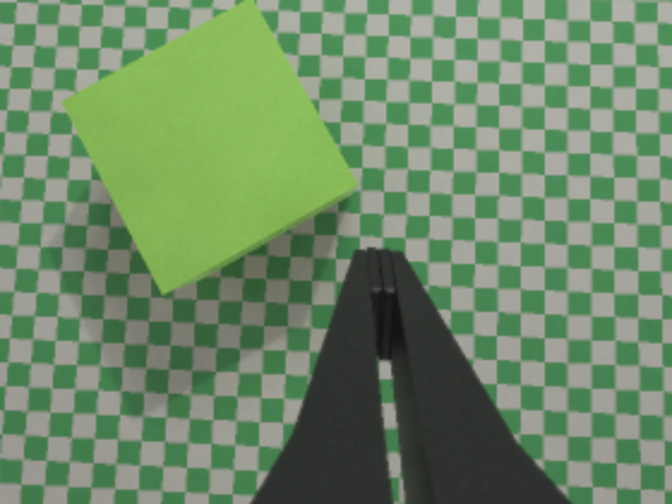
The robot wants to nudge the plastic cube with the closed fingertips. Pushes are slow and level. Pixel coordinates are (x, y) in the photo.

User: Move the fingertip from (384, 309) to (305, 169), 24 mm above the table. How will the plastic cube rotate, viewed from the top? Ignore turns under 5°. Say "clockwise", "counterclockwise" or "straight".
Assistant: counterclockwise

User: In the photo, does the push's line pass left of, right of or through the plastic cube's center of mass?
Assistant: Right of it

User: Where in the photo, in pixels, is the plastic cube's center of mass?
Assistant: (223, 154)
